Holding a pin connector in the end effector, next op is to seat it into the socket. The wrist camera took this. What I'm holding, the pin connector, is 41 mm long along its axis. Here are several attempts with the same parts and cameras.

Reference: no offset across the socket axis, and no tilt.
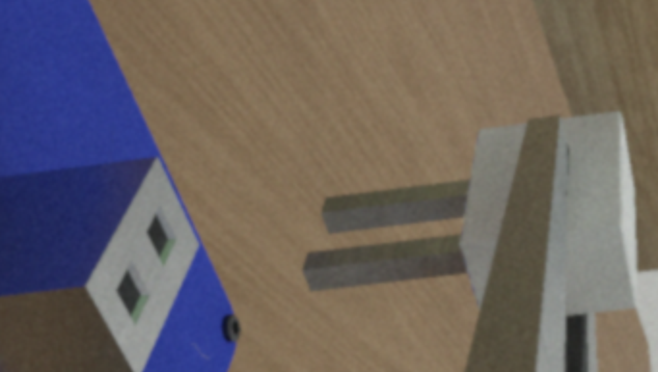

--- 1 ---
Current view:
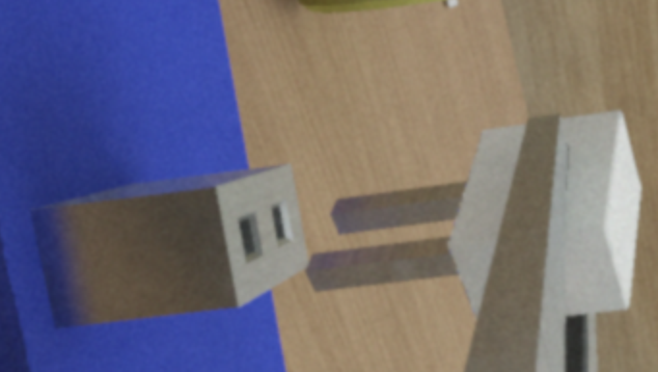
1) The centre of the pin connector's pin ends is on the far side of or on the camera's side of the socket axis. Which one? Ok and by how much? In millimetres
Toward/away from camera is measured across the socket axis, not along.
5 mm to the camera's side
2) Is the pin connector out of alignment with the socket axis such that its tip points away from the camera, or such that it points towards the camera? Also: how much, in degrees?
6 deg away
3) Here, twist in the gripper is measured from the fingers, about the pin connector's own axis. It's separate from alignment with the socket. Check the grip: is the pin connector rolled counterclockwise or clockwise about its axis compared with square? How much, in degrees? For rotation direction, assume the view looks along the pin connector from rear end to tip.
0 deg
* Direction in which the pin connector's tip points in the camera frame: [-0.97, 0.12, 0.20]
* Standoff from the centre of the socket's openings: 10 mm

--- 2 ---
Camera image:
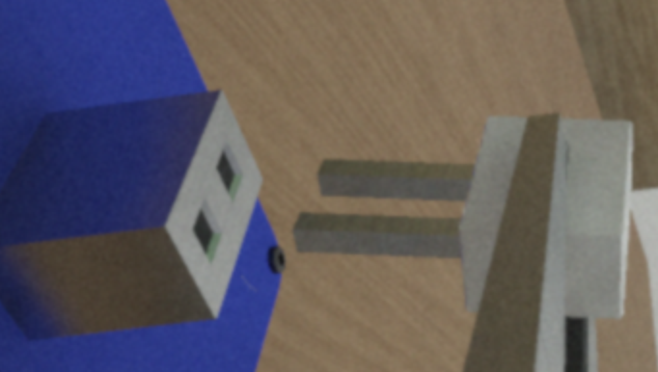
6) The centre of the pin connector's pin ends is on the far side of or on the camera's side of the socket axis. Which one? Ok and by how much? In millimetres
1 mm to the far side
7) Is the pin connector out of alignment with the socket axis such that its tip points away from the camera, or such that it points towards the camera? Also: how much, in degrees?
2 deg towards
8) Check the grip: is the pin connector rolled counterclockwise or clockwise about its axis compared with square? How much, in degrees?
0 deg
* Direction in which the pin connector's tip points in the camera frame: [-1.00, -0.04, 0.04]
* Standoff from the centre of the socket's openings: 12 mm

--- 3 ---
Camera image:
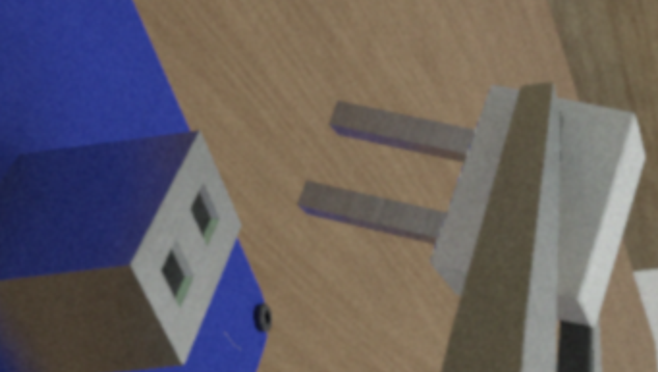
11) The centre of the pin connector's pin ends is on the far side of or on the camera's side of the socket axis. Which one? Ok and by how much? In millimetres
13 mm to the far side
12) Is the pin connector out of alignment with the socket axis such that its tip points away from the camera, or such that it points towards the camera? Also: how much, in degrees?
9 deg away
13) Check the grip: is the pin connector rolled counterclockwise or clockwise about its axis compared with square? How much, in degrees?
30 deg counterclockwise
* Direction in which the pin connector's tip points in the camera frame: [-0.95, -0.22, 0.21]
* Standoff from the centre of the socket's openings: 14 mm

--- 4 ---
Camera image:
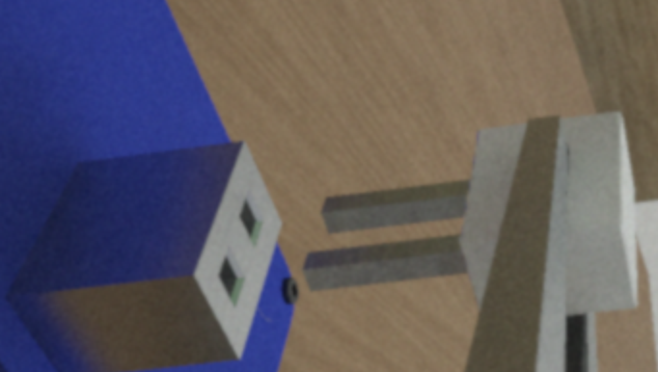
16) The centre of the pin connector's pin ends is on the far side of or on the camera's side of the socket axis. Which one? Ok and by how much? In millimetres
6 mm to the camera's side
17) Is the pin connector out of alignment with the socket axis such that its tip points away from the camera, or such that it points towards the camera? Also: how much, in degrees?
0 deg
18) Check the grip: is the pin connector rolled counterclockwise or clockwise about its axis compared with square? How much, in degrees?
0 deg
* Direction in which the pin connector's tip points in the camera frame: [-0.99, 0.12, 0.09]
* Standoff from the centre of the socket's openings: 13 mm

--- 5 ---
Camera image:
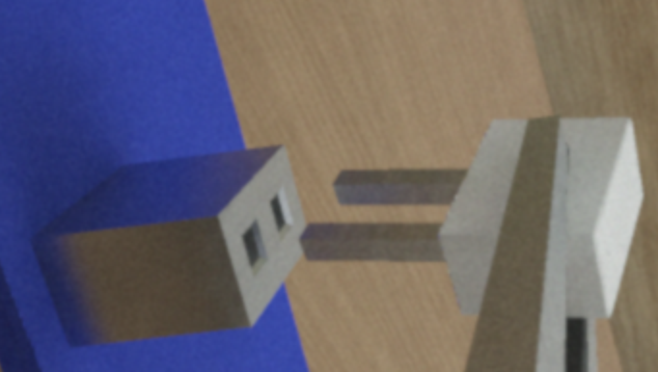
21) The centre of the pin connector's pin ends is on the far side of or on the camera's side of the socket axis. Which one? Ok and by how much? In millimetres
2 mm to the camera's side
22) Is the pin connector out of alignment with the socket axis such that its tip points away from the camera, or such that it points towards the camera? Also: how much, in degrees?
8 deg away
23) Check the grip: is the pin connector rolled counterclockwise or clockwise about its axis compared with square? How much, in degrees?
0 deg
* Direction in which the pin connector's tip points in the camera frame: [-0.97, -0.01, 0.23]
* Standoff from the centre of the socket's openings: 9 mm

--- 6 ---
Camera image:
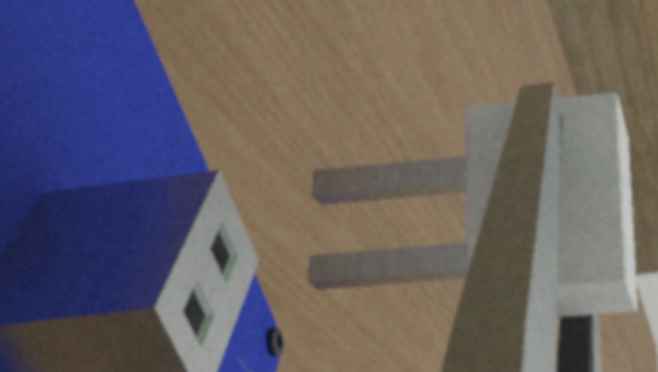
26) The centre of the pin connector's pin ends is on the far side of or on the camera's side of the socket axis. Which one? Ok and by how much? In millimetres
5 mm to the far side
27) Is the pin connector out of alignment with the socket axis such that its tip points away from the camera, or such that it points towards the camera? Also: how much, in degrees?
0 deg
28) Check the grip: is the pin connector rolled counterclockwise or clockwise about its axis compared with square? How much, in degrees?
32 deg counterclockwise
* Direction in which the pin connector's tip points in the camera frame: [-0.99, 0.08, 0.10]
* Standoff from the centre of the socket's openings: 13 mm

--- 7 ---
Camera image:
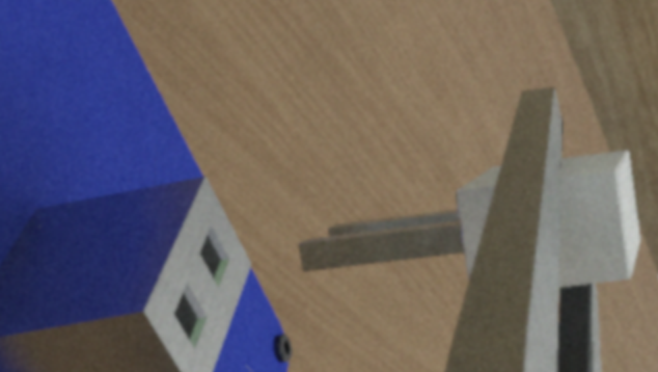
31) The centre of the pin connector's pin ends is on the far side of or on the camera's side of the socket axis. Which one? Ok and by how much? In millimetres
3 mm to the far side
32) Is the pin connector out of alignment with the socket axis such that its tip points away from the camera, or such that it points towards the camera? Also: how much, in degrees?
1 deg towards
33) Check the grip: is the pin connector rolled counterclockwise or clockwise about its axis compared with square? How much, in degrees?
28 deg clockwise
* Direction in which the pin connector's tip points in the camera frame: [-0.99, 0.12, 0.09]
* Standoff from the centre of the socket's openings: 15 mm
